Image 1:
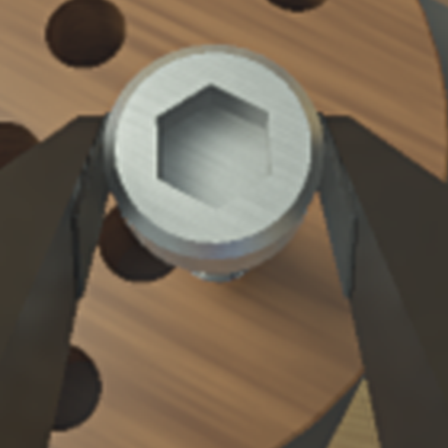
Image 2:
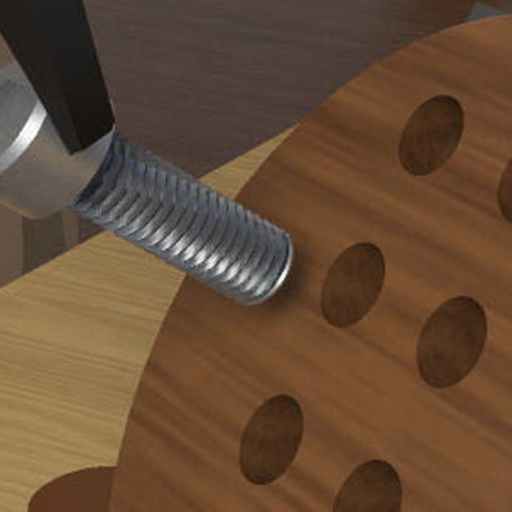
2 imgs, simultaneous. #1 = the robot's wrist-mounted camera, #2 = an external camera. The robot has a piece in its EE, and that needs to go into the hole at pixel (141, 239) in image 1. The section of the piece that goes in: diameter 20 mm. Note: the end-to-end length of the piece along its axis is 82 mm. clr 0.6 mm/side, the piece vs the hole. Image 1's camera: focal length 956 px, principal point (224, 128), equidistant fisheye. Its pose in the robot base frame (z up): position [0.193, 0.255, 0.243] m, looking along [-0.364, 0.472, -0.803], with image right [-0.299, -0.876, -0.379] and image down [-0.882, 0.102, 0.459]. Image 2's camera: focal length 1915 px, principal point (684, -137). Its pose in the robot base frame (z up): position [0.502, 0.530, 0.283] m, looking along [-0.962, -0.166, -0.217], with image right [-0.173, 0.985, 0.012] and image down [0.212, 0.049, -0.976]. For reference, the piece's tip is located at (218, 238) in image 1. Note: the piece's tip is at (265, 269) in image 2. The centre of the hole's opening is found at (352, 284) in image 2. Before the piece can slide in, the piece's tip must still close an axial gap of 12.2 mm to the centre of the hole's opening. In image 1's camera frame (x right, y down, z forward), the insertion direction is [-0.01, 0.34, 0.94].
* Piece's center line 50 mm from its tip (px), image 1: (215, 192)
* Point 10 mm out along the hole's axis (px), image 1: (138, 229)
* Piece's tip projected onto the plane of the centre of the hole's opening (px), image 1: (217, 250)

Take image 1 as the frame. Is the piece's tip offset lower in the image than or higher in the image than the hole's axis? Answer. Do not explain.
Lower

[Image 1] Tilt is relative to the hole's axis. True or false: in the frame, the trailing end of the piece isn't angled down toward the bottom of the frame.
False

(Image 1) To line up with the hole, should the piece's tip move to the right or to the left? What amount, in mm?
Left, 17.9 mm
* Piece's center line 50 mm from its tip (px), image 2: (109, 179)
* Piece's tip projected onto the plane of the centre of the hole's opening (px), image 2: (301, 285)

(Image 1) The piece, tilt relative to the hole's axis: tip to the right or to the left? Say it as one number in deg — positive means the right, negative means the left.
1

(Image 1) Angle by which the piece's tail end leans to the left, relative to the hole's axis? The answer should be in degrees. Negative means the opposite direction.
1
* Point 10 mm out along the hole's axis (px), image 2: (323, 270)

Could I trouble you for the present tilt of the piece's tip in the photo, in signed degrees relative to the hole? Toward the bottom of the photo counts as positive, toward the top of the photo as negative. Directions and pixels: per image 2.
+4°
